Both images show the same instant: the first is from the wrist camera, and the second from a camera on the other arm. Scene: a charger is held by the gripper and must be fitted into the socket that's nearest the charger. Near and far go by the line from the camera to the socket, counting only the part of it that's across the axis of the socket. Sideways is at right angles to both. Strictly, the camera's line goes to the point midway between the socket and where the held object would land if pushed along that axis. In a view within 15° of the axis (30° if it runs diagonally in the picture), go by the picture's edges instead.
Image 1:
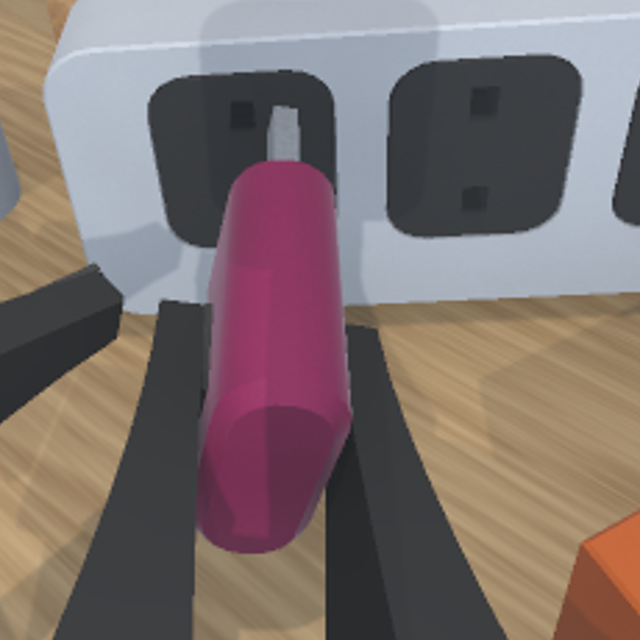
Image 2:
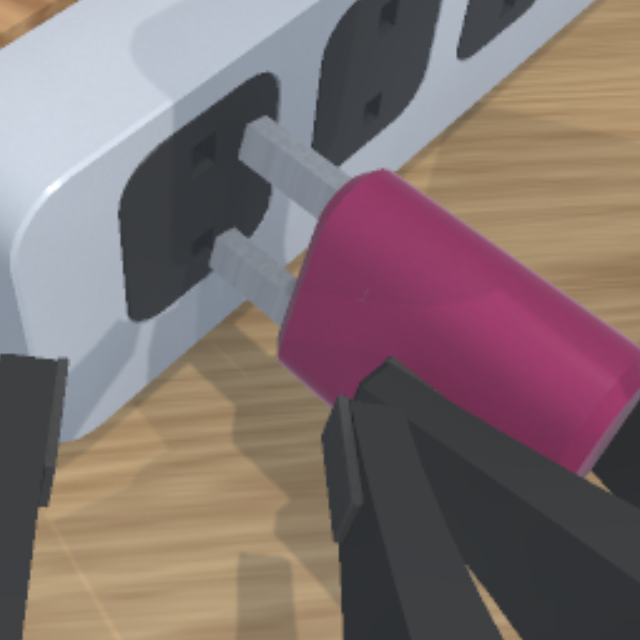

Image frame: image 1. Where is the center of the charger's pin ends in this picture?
x=269, y=169
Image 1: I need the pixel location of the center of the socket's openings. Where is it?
x=246, y=167
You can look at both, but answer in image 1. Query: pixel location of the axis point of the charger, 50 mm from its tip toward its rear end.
x=265, y=409
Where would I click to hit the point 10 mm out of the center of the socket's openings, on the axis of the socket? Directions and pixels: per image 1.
x=245, y=204
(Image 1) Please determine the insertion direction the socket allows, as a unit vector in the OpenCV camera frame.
[0.01, -0.60, 0.80]
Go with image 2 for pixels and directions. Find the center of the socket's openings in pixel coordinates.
x=203, y=204
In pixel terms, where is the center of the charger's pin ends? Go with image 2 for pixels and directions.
x=233, y=192
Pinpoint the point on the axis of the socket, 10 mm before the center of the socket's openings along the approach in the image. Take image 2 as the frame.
x=252, y=242
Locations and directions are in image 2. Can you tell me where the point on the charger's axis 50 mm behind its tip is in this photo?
x=510, y=411
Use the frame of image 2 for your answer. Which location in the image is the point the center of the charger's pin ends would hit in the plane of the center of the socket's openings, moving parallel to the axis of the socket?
x=223, y=184
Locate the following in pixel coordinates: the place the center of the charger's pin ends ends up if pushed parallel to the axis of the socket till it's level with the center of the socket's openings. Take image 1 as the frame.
x=269, y=161
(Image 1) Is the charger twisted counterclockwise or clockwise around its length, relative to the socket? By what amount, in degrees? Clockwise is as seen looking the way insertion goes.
Clockwise, 15°
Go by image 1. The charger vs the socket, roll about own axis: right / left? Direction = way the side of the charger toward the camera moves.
Right
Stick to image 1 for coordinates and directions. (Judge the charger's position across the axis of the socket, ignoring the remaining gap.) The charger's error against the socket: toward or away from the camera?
Toward
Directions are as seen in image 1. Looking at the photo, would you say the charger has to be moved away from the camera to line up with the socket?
Yes
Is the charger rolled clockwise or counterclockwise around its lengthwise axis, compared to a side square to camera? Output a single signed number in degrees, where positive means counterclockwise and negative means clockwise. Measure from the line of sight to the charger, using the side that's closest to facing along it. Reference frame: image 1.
-11
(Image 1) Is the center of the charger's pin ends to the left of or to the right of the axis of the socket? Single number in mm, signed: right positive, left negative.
4.2
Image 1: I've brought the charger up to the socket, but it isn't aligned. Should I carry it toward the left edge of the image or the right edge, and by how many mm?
The left edge, 4.2 mm
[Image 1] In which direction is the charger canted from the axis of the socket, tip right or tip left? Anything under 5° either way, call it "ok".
ok
